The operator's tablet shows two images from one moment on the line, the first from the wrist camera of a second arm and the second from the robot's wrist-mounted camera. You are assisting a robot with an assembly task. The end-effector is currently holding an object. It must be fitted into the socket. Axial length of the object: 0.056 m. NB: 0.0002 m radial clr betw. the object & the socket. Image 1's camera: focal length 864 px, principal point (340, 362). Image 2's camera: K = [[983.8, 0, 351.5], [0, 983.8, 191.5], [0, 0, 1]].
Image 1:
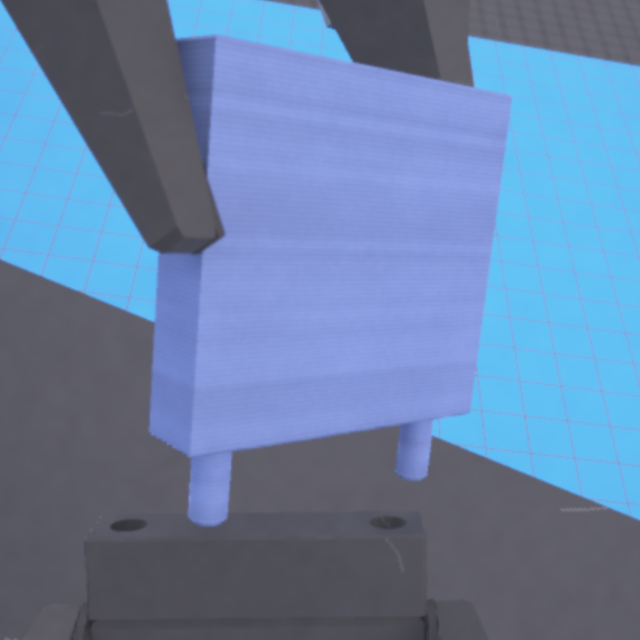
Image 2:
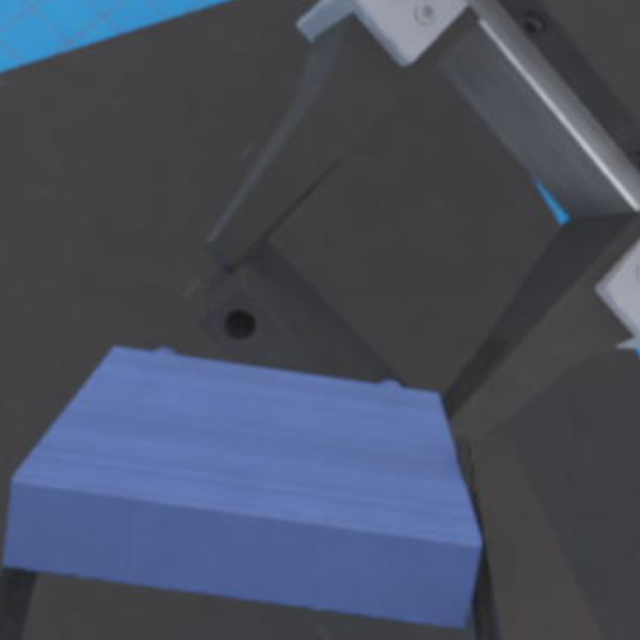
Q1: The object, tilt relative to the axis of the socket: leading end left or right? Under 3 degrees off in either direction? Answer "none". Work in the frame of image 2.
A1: none
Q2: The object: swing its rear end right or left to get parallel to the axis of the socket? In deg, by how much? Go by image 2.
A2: 1.9 degrees right
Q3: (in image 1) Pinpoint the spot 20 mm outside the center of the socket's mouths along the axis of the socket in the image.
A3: (255, 380)
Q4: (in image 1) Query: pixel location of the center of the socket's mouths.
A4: (258, 523)
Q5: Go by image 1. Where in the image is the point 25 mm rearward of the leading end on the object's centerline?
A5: (336, 316)
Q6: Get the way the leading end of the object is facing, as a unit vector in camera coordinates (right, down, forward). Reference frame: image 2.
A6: [-0.01, -0.13, 0.99]
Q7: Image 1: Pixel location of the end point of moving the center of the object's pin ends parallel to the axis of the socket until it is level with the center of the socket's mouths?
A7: (319, 521)
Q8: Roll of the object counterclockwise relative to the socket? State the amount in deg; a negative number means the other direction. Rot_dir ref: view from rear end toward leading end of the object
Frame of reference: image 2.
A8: 39.7
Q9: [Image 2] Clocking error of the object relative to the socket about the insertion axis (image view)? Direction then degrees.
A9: CCW 39.7 deg
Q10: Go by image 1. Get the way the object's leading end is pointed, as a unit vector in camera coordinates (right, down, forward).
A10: [-0.10, 0.97, 0.21]
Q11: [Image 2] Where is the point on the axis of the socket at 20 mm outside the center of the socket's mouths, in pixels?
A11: (315, 464)
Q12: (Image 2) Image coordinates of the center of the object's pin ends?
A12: (277, 377)
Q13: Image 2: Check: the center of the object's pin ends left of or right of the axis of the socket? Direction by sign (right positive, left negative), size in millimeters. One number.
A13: -6.1
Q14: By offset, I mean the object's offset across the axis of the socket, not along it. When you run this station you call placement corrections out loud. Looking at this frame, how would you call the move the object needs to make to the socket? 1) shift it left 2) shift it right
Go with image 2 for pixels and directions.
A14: 2
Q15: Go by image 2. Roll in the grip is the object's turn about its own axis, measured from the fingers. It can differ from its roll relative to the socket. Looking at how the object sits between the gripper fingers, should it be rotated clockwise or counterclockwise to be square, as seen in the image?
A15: Counterclockwise
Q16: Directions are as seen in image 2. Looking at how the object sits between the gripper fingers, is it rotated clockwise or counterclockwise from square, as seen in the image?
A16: Clockwise
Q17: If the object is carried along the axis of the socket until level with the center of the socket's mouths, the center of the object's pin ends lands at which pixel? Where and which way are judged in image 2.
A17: (277, 367)
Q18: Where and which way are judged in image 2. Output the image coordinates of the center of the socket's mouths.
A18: (314, 400)
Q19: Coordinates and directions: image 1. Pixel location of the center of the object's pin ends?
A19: (318, 496)
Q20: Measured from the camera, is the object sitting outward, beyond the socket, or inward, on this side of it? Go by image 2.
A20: Inward
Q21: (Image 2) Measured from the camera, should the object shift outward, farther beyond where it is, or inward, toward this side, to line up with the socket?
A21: Outward
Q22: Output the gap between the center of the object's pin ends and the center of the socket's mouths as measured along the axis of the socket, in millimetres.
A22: 3.7
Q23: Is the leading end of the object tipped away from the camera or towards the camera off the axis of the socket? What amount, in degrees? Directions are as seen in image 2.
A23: 6.3 degrees away
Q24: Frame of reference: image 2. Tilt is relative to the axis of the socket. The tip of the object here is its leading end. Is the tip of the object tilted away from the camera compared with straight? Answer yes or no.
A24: yes
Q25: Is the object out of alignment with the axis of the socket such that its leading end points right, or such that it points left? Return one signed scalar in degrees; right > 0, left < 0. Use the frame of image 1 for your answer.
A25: -5.7
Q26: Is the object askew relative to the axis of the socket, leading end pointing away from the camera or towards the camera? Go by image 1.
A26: Away
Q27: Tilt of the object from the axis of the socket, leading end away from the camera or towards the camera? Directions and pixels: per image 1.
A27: Away
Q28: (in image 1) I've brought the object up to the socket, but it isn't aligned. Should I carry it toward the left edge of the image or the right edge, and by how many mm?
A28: The left edge, 8.3 mm
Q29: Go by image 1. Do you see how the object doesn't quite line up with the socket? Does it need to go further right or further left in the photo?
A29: It needs to go further left.
